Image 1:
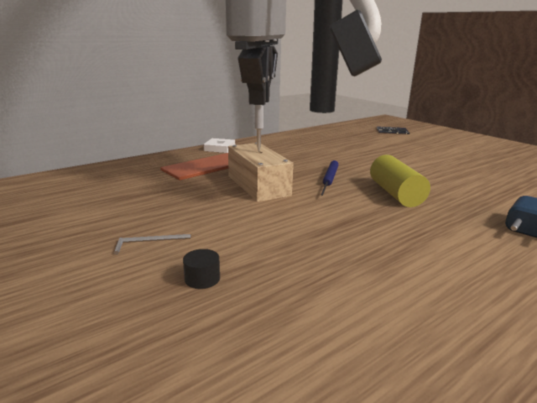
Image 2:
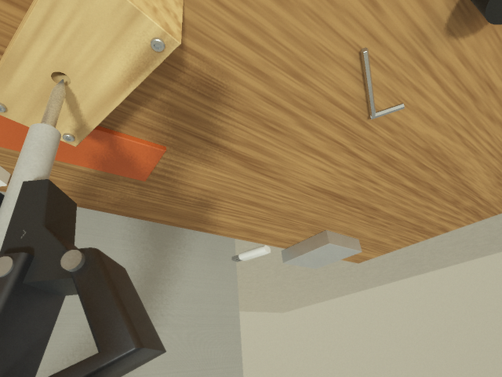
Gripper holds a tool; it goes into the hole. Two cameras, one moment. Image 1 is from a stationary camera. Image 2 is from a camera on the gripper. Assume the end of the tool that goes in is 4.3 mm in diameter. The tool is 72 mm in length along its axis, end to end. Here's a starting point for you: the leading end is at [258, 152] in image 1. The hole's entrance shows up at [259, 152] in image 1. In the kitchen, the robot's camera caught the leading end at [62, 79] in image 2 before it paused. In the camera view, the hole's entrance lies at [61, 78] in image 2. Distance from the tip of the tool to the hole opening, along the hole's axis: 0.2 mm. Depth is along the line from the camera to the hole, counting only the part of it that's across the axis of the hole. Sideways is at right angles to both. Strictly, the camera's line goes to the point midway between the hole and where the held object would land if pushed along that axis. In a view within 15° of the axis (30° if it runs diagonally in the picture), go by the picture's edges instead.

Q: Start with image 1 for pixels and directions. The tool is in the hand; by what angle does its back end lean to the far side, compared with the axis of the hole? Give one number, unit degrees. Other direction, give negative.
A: +0.1
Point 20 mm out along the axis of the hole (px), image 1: [259, 133]
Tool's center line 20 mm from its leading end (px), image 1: [258, 133]
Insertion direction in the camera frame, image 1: [-0.02, 0.92, 0.40]
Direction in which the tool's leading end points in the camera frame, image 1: [-0.01, 0.92, 0.40]
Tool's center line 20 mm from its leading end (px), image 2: [49, 120]
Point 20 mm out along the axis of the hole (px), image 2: [47, 119]
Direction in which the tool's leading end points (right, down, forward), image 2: [-0.09, -0.86, 0.50]
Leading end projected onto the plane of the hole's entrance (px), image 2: [62, 79]
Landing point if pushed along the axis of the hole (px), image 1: [258, 152]

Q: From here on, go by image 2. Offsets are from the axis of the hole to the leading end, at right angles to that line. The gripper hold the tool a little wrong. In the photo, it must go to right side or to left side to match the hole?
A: Left side

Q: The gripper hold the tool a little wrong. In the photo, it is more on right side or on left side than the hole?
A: Right side
